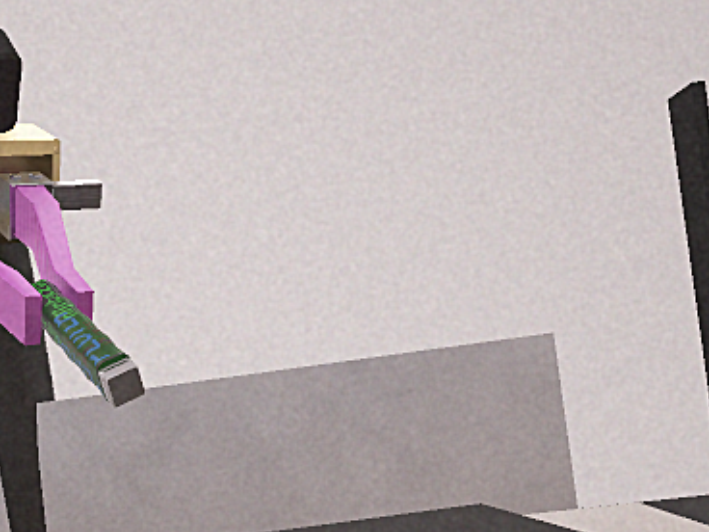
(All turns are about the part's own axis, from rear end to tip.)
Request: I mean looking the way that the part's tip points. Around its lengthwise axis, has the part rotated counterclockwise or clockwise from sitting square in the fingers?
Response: clockwise
